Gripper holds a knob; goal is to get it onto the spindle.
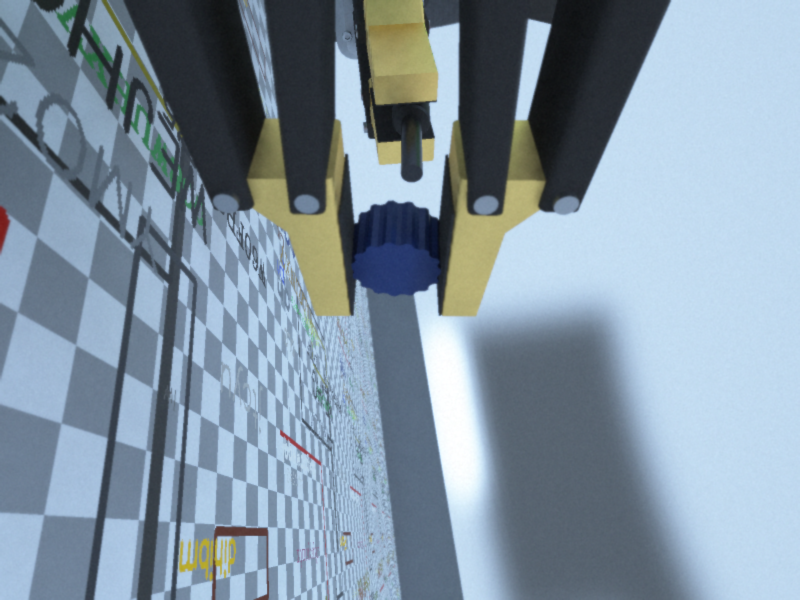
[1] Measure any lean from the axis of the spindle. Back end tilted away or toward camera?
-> away
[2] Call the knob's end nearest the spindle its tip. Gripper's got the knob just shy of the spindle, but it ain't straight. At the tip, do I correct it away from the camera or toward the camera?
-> Away
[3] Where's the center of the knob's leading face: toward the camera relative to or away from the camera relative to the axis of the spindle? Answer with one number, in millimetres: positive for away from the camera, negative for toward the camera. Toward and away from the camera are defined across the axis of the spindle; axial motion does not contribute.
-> -2.4
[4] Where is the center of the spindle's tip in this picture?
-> (411, 173)
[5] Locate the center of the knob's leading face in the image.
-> (397, 230)
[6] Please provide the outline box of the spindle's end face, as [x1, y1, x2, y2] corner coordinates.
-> [400, 164, 422, 182]
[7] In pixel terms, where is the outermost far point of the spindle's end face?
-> (411, 182)
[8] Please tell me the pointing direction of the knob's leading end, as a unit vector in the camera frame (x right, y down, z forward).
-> [0.04, -0.85, 0.53]
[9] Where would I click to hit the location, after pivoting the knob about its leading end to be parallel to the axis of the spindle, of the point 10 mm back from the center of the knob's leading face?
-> (397, 259)
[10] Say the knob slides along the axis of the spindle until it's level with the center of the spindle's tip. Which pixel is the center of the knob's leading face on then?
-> (399, 167)
